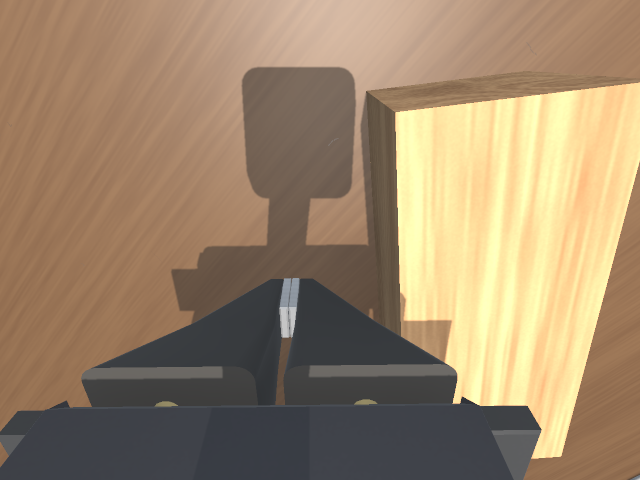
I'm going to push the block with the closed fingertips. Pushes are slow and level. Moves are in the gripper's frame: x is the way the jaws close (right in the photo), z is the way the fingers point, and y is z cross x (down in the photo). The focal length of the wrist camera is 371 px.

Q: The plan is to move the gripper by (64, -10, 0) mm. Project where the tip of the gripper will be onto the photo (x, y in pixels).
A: (495, 263)

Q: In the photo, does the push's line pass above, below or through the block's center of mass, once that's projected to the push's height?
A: Above it

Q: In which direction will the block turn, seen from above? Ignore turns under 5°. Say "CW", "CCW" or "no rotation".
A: CW
